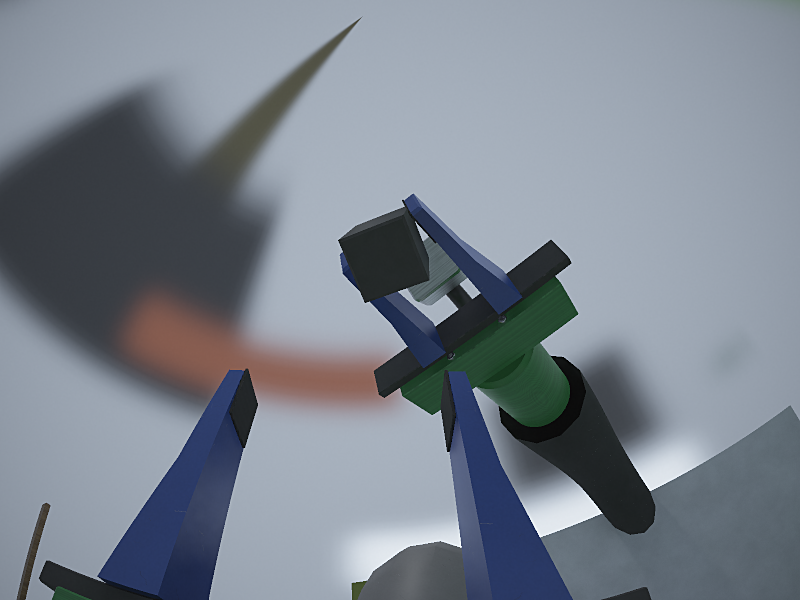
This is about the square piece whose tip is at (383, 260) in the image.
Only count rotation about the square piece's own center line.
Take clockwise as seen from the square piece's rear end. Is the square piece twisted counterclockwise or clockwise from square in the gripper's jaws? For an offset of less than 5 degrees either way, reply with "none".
Counterclockwise

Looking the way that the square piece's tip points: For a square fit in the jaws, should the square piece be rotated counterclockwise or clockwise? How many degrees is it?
Clockwise, 18 degrees
